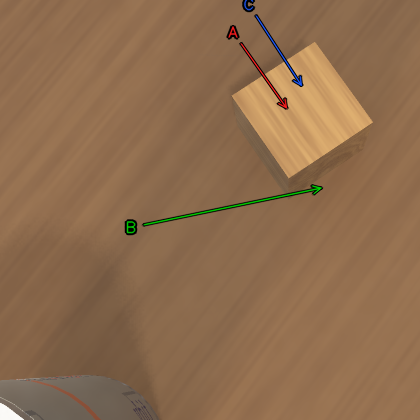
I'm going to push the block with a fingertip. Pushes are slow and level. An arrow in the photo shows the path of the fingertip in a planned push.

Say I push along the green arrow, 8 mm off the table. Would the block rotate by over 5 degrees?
Yes
